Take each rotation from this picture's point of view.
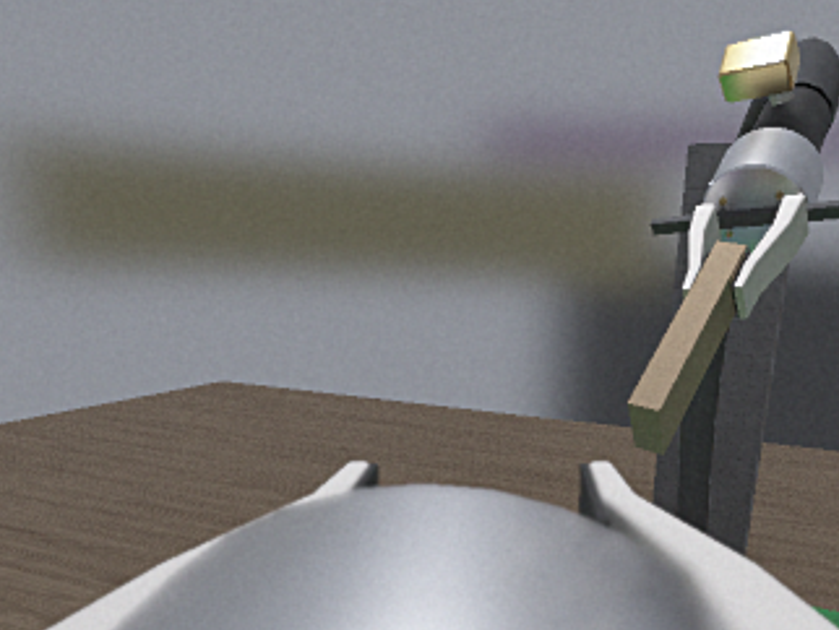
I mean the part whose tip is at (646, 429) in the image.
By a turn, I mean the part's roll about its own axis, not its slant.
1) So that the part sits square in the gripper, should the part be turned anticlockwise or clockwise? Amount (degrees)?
anticlockwise, 11°

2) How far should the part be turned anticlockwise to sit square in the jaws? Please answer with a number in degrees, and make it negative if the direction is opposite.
11
